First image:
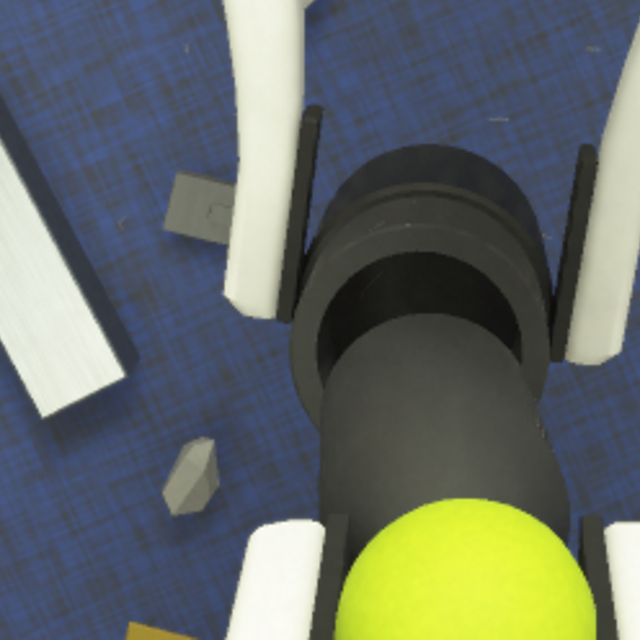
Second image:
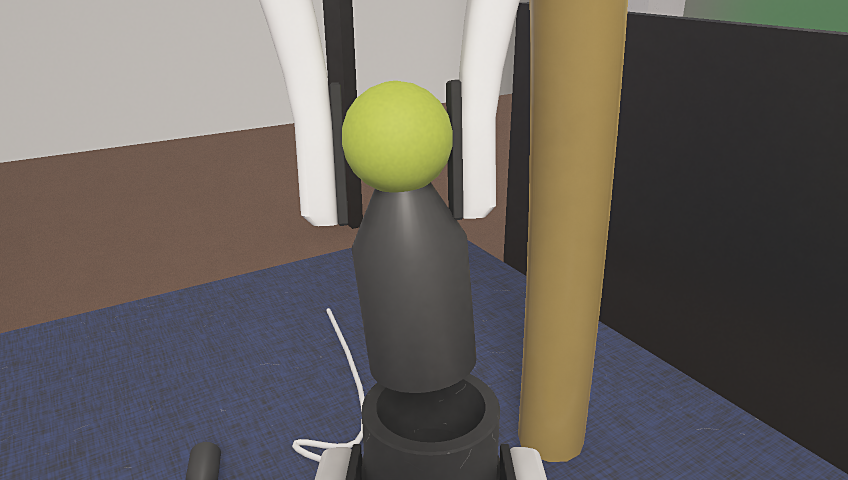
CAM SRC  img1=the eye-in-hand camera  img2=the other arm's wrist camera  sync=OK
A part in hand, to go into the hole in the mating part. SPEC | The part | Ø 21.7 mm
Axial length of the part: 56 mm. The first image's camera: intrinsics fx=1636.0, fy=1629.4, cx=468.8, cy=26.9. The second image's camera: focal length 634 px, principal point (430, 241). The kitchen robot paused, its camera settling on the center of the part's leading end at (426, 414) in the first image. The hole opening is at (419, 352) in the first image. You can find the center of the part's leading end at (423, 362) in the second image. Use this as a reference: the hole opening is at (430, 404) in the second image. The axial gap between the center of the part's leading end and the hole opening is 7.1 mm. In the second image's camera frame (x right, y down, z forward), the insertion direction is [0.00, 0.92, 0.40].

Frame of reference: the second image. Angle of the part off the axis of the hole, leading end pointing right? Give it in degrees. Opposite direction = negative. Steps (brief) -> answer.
Leading end at (423, 362)
50 mm back along its center line: (395, 117)
If it were straight, that would be at (421, 118)
The difference has a component of 27.1 px left
At about 5.8 px/mm, that's 27.1 / 5.8 = 4.7 mm
Its rear end leans asin(4.7 / 50) = 5° that way, so its leading end points right
So: 5
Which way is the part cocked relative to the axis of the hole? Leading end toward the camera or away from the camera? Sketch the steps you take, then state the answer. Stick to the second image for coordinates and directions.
If it were straight, the part would be seen about 55° from end-on
It's seen about 57° from end-on
Its rear end leans 57 - 55 = 2° away from the camera, so its leading end points toward the camera
So: Toward
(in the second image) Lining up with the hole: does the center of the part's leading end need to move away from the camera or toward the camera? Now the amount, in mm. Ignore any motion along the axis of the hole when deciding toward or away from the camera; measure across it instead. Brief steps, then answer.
The second image: leading end at (423, 362), hole at (430, 404)
The first image: leading end at (426, 414), hole at (419, 352)
Let g be the gap along the axis, d the offset away from the second image's camera, and s the offset to the right in the second image
s ≈ -1.5 mm
In the second image it looks 8.3 mm out along the axis: 0.79 g + 0.62 d = 8.3
In the first image it looks 6.1 mm out along the axis: 0.27 g + 0.96 d - 0.03 s = 6.1
Solving: g = 7.1 mm, d = 4.3 mm
So: Toward, 4.3 mm
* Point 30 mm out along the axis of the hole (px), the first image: (409, 446)
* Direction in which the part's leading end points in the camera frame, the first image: [-0.09, -0.12, 0.99]
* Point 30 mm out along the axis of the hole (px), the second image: (430, 271)
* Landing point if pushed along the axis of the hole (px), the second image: (423, 391)
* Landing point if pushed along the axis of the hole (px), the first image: (427, 393)
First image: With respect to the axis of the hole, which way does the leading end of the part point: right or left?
Left
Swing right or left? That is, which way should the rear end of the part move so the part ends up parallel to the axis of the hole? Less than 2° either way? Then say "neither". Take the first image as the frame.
Left
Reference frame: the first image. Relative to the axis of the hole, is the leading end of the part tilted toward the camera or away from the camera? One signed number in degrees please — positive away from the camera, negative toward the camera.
-2
